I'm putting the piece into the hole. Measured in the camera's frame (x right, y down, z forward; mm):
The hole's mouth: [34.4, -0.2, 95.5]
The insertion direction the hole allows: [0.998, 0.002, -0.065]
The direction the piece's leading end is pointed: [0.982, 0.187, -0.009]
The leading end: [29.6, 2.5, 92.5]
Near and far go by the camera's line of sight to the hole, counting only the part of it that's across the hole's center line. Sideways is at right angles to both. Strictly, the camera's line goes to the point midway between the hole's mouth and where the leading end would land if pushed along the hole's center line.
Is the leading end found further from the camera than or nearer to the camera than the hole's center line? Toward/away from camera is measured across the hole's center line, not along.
nearer
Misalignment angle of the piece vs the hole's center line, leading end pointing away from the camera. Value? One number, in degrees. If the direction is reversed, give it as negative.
3
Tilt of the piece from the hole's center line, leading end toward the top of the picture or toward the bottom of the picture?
down
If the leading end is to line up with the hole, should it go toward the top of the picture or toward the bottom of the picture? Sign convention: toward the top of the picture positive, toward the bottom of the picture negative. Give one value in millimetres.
2.8
